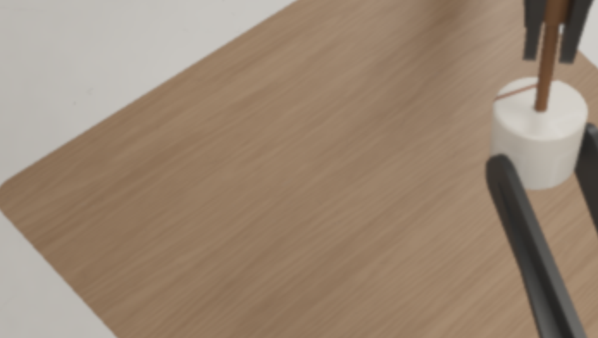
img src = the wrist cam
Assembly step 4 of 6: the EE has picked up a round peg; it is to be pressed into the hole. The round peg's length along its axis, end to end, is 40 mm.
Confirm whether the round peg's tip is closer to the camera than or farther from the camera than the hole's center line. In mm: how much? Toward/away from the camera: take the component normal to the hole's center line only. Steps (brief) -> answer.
Tip at [540, 109], hole at [539, 107]
Gap along the axis ≈ 2.6 mm
Pushed straight in, it lands at [539, 116]
Its miss has a component of 9.5 px closer to the camera
Scale that way ≈ 2.13 px/mm
Offset = 9.5 / 2.13 = 4.5 mm
Final answer: Closer, 4.5 mm
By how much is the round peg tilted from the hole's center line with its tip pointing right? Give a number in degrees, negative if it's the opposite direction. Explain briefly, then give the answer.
Tip at [540, 109]
20 mm back along its center line: [549, 43]
If it were straight, that would be at [551, 43]
The difference has a component of 1.4 px left
At about 3.68 px/mm, that's 1.4 / 3.68 = 0.4 mm
Its back end leans asin(0.4 / 20) = 1° that way, so its tip points right
Final answer: 1
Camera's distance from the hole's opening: 19.8 cm
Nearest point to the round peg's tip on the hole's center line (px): [540, 99]
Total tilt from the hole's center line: 2 degrees
